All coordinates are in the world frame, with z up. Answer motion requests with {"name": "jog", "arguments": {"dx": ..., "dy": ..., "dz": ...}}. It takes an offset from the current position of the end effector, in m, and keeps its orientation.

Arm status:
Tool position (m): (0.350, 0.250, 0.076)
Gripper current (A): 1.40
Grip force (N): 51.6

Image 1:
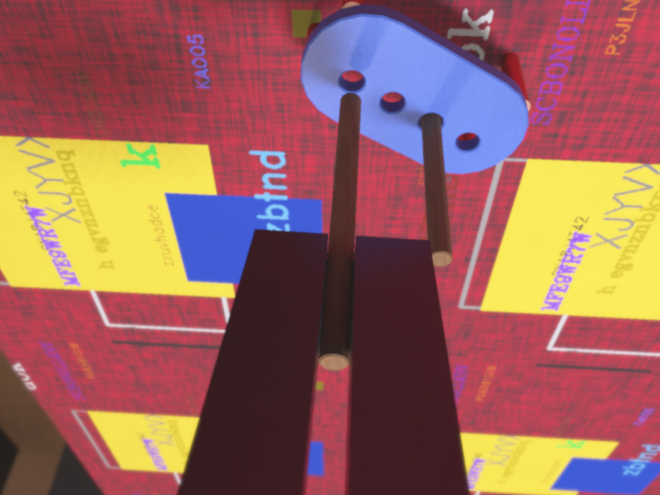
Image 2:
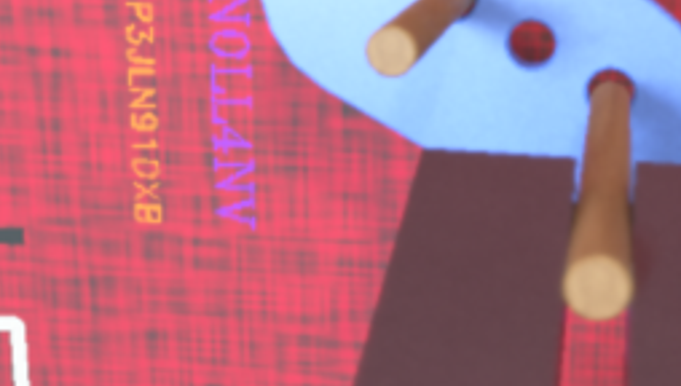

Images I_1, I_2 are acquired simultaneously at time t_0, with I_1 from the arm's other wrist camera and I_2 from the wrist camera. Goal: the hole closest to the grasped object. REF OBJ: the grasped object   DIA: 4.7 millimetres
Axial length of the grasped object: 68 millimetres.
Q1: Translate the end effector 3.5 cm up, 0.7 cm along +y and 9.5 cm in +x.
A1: {"name": "jog", "arguments": {"dx": 0.095, "dy": 0.007, "dz": 0.035}}
